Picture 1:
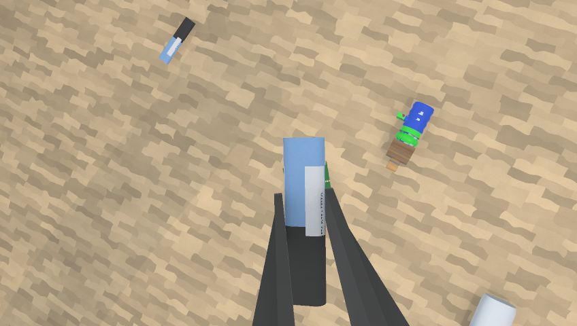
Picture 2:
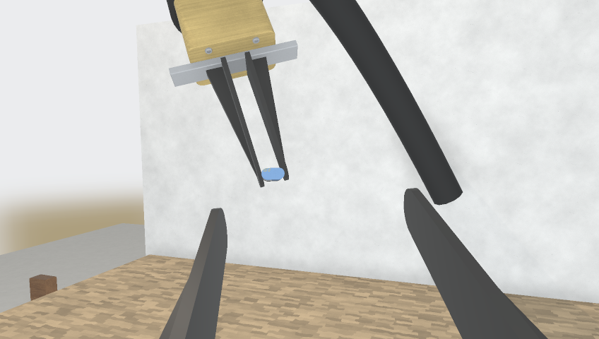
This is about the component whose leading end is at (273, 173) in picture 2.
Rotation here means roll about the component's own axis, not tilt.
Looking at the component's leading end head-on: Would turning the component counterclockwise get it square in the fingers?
yes
